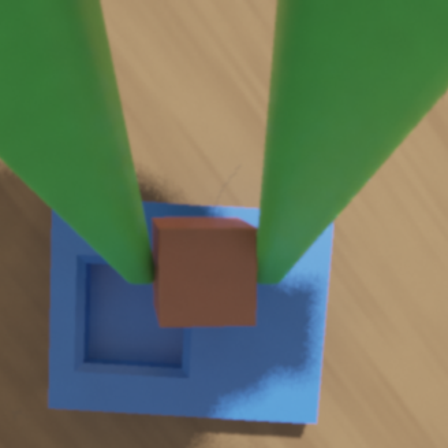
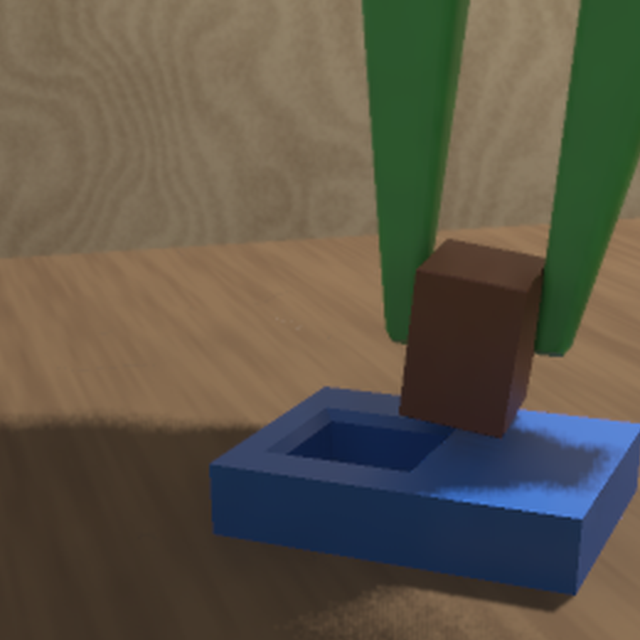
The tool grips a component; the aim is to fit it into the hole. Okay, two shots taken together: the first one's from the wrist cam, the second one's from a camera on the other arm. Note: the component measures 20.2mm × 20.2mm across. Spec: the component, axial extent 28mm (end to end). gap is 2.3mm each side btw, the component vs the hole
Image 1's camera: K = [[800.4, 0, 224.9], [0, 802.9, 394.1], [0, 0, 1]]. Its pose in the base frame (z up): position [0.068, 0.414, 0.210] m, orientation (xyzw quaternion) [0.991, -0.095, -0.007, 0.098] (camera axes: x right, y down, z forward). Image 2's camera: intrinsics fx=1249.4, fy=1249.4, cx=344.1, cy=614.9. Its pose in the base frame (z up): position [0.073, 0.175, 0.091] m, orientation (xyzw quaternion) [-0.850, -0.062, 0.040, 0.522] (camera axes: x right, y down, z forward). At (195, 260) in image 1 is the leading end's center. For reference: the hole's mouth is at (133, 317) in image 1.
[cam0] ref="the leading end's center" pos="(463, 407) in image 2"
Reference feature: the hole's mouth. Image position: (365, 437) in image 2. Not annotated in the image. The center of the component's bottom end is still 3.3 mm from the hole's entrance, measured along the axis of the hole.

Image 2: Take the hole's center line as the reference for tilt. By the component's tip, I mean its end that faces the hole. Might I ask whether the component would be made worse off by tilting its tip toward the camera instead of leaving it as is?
No
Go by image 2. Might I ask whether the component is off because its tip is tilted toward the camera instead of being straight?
No
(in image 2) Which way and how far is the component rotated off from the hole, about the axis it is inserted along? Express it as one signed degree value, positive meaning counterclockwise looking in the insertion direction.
+3°
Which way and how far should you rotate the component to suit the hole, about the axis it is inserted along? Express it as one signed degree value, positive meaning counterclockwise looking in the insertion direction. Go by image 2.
-3°
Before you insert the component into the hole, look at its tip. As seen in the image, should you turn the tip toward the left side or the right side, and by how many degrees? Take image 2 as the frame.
The right side, 6 degrees
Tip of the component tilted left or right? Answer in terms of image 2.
Left
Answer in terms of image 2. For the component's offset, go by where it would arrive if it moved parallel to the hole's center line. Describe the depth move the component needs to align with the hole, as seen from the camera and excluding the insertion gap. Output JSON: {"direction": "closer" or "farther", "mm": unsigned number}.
{"direction": "closer", "mm": 9.0}
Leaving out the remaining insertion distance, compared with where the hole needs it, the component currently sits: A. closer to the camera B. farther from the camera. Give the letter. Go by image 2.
B
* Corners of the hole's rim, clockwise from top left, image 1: (84, 263), (186, 269), (181, 370), (82, 364)
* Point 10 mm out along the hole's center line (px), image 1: (129, 321)
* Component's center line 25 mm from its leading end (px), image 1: (206, 275)
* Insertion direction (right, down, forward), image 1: [0.00, -0.20, 0.98]
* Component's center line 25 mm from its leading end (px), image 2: (482, 281)
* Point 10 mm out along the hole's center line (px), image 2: (365, 386)
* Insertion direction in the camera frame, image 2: [0.00, 0.89, 0.45]
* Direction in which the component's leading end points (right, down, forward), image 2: [-0.09, 0.82, 0.56]
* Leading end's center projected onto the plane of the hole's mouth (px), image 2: (462, 424)
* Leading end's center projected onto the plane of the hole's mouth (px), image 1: (195, 260)
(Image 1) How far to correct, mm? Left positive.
15.3 mm
